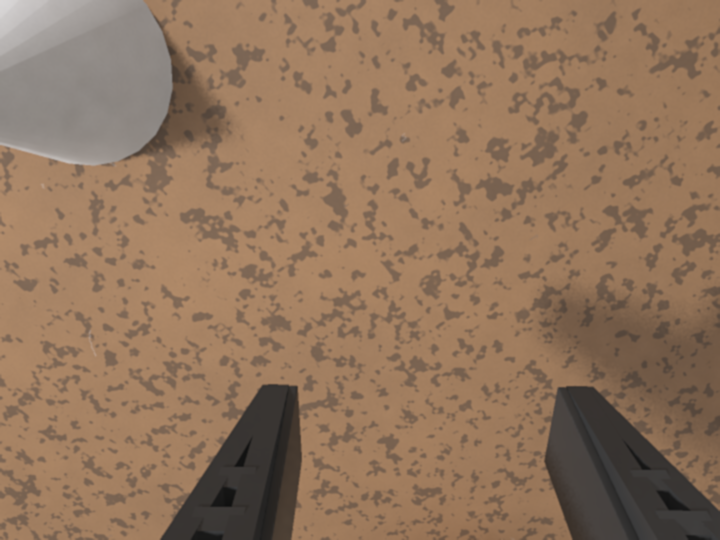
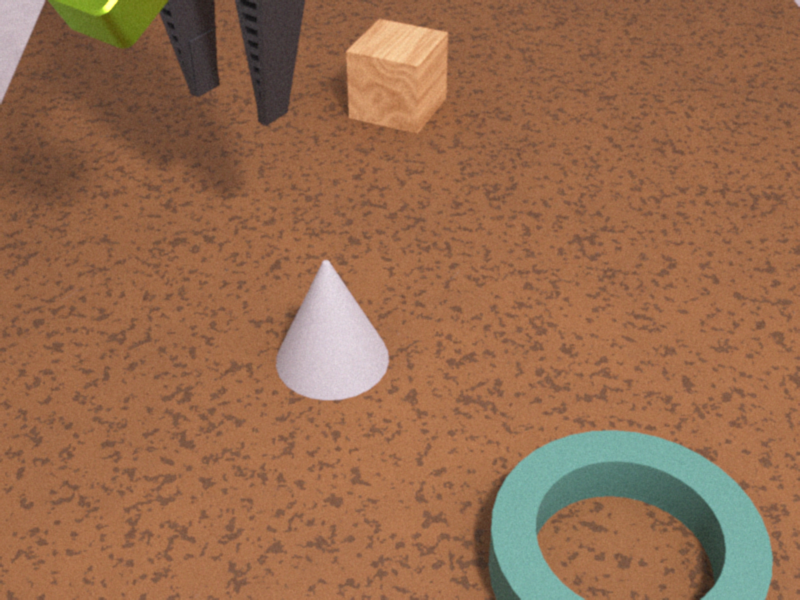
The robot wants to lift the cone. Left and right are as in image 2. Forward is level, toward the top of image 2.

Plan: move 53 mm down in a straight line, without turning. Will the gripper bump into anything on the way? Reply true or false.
false
